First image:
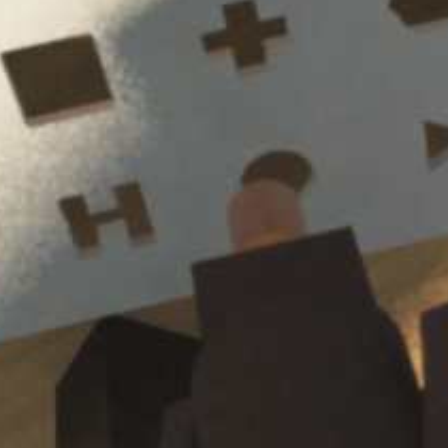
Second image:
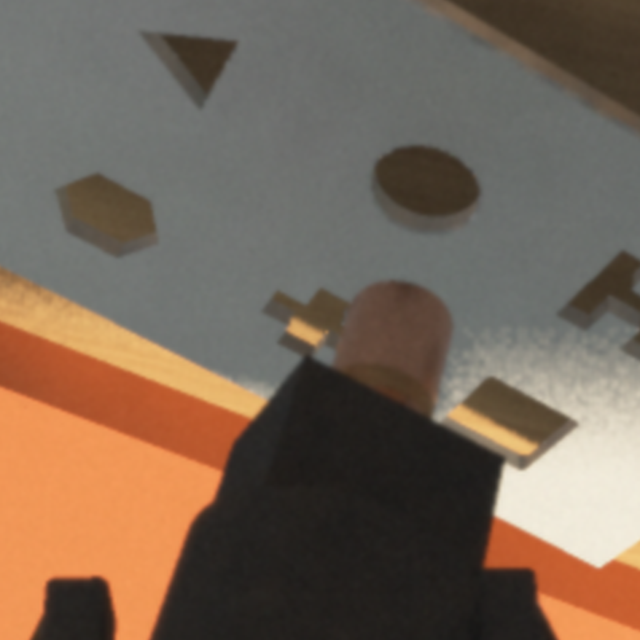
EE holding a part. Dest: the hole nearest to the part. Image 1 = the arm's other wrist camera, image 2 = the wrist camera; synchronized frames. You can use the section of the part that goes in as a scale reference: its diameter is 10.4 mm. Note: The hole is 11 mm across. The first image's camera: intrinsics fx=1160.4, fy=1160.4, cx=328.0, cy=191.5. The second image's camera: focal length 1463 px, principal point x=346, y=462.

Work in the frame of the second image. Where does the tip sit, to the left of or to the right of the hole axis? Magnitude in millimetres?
1.2 mm right

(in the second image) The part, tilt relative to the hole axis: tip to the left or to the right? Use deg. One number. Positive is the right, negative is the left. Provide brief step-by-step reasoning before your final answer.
Tip at x=402, y=316
30 mm back along its center line: x=332, y=571
If it were straight, that would be at x=332, y=571
The difference has a component of 0.0 px to the right
At about 11.78 px/mm, that's 0.0 / 11.78 = 0.0 mm
Its back end leans asin(0.0 / 30) = 0° that way
So: 0

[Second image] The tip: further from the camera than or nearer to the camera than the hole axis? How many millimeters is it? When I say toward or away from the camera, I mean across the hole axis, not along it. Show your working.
The second image: tip at x=402, y=316, hole at x=424, y=191
The first image: tip at x=263, y=209, hole at x=278, y=182
Let g be the gap along the axis, d the offset away from the second image's camera, and s the offset to the right in the second image
s ≈ 1.2 mm
In the second image it looks 12.0 mm out along the axis: 0.68 g + 0.73 d = 12.0
In the first image it looks 3.1 mm out along the axis: 0.62 g - 0.75 d + 0.23 s = 3.1
Solving: g = 11.5 mm, d = 5.7 mm
So: 5.7 mm further
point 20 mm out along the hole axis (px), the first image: x=300, y=271
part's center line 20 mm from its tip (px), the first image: x=286, y=309
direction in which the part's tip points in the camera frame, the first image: [-0.18, -0.61, 0.77]
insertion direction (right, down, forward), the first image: [-0.18, -0.61, 0.77]
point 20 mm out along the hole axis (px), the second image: x=382, y=339
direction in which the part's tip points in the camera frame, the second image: [0.22, -0.78, 0.59]
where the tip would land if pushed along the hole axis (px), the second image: x=424, y=235
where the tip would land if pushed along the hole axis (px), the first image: x=252, y=159
